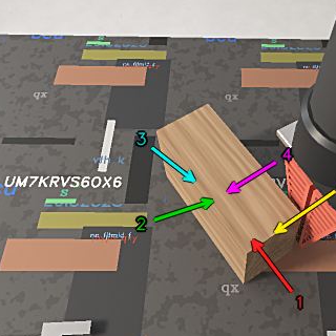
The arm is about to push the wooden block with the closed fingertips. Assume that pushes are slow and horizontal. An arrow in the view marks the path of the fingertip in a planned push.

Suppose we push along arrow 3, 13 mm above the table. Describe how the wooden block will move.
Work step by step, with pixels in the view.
The push goes from (152, 148) to (193, 180).
In the view, it goes mostly right.
The center of mass is at (225, 193). Projected to the push's height, it's at (225, 205).
The push's line passes through the center of mass.
Pushing right, through the center of mass, slides it with almost no turn.
Answer: It slides along with almost no turn.
